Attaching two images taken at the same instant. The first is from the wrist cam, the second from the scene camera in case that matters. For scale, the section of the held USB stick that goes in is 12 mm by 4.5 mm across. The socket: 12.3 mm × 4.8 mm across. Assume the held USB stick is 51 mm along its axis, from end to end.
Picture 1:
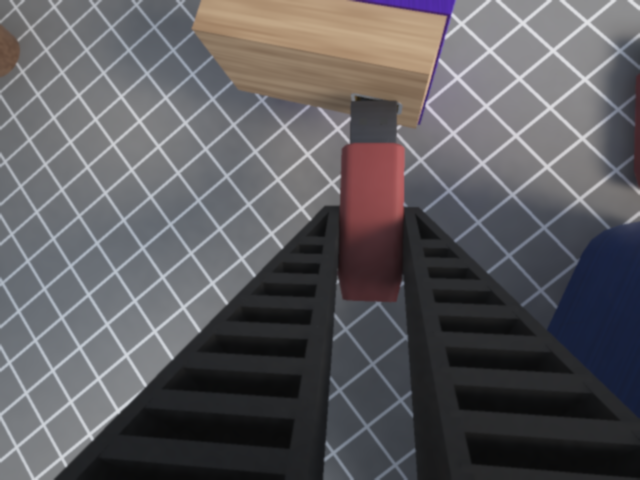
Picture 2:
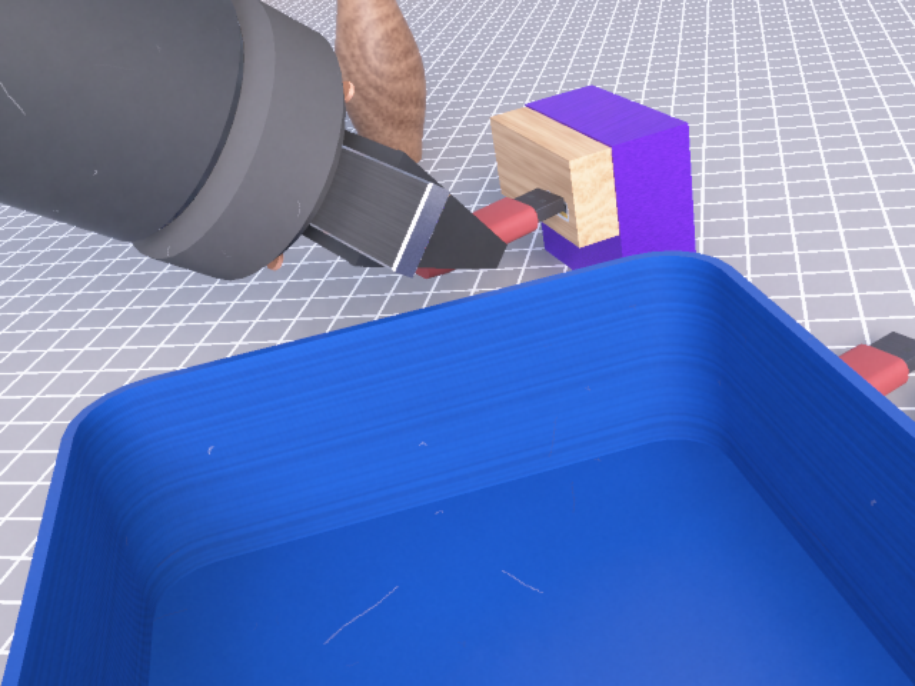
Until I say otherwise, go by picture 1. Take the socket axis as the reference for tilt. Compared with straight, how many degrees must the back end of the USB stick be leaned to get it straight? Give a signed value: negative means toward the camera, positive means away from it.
+1.6°

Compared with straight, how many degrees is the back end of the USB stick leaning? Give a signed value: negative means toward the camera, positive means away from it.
-1.6°

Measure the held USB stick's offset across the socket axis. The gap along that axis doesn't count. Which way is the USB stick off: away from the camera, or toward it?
toward

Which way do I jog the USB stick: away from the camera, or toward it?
away

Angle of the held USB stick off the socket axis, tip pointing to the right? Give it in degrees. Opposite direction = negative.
-14.8

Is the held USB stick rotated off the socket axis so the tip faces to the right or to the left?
Left

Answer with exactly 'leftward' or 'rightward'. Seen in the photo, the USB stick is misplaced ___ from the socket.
leftward

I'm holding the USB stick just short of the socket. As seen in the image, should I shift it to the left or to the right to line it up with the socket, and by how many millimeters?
To the right, 1 mm

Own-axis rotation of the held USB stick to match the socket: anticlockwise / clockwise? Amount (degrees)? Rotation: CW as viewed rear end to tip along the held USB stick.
3.6° anticlockwise

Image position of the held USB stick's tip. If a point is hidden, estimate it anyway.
(373, 104)

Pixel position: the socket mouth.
(376, 104)

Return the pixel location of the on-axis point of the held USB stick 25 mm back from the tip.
(371, 197)

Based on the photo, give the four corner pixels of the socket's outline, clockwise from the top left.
(354, 94), (399, 104), (397, 112), (355, 103)

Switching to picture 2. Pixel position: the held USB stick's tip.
(551, 198)

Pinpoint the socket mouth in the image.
(557, 206)

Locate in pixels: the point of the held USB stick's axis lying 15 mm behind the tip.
(513, 216)

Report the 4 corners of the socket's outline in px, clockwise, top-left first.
(547, 193), (566, 204), (567, 219), (549, 207)

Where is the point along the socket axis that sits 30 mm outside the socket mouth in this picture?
(468, 234)

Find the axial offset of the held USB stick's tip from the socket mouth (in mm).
2

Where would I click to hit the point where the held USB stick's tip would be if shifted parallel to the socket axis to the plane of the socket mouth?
(556, 197)

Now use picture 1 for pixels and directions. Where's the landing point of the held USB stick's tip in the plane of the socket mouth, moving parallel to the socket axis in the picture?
(375, 98)

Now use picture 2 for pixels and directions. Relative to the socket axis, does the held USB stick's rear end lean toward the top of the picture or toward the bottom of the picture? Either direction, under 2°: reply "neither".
Down

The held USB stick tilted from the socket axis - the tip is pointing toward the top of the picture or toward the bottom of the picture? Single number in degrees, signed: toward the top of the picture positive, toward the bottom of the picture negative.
6.6
